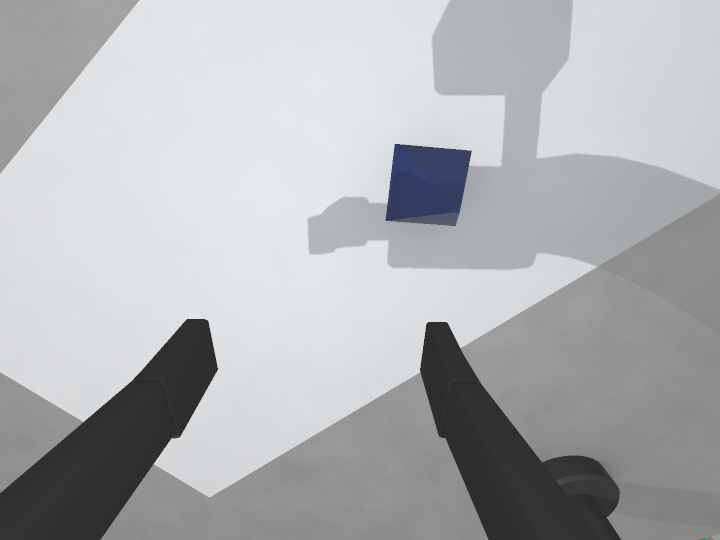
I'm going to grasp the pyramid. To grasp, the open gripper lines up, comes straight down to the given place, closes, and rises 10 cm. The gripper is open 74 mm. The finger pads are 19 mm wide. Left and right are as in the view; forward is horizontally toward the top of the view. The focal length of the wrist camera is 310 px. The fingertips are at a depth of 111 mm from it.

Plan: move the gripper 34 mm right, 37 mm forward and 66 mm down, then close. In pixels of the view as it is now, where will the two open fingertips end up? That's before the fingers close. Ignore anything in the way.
(321, 200) and (467, 204)

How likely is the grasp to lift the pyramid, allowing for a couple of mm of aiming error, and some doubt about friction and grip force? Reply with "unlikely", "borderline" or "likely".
likely

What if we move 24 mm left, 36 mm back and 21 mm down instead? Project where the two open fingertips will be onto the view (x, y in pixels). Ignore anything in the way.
(194, 381) and (356, 381)

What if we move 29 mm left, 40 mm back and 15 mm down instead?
(179, 399) and (345, 399)
